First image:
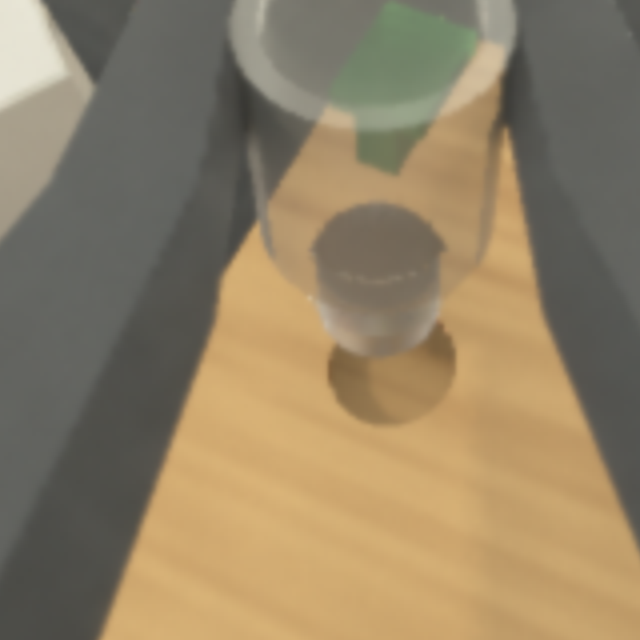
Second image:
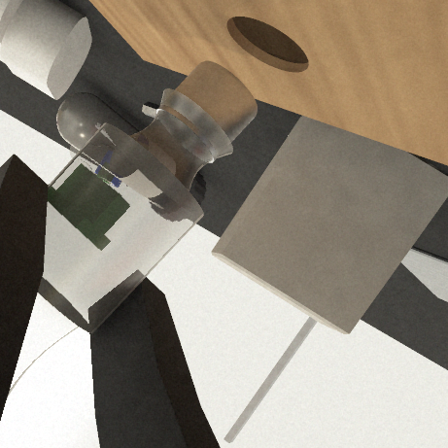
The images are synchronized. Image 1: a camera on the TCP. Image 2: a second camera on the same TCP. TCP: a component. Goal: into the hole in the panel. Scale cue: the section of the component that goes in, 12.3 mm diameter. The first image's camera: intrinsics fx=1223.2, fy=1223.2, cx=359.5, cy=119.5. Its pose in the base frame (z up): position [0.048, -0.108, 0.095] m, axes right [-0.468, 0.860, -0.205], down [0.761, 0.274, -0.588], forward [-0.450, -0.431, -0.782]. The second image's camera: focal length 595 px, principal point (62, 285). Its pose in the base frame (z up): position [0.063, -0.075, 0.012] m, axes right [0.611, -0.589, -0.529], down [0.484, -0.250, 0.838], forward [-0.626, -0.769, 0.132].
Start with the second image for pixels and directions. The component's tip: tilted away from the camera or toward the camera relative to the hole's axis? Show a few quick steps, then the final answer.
If it were straight, the component would be seen about 74° from end-on
It's seen about 72° from end-on
Its rear end leans 74 - 72 = 2° toward the camera, so its tip points away from the camera
=> Away
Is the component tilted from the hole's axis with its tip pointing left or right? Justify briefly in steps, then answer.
Tip at (228, 88)
30 mm back along its center line: (99, 228)
If it were straight, that would be at (126, 248)
The difference has a component of 32.6 px left
At about 6.09 px/mm, that's 32.6 / 6.09 = 5.4 mm
Its rear end leans asin(5.4 / 30) = 10° that way, so its tip points right
=> Right
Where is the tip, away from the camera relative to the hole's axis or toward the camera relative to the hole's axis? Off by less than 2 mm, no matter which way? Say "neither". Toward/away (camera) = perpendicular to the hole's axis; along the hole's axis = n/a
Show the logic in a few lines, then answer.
The second image: tip at (228, 88), hole at (266, 45)
The first image: tip at (378, 306), hole at (391, 364)
Let g be the gap along the axis, d the offset away from the second image's camera, and s the offset to the right in the second image
s ≈ -1.3 mm
In the second image it looks 7.9 mm out along the axis: 0.94 g + 0.34 d = 7.9
In the first image it looks 5.9 mm out along the axis: 0.46 g + 0.88 d - 0.09 s = 5.9
Solving: g = 7.4 mm, d = 2.7 mm
=> Away
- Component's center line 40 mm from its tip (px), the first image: (373, 47)
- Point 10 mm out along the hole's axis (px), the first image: (373, 321)
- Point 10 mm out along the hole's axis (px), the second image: (229, 103)
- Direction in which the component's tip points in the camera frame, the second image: [0.68, -0.73, -0.09]
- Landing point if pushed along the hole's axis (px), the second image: (255, 46)
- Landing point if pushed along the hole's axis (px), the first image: (391, 338)
